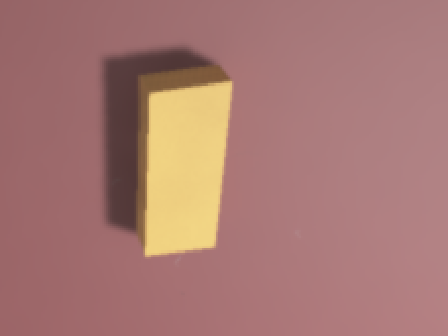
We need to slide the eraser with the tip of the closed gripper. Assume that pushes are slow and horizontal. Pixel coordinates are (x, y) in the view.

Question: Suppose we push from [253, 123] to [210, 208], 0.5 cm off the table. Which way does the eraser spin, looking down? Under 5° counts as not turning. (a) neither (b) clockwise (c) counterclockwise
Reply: b
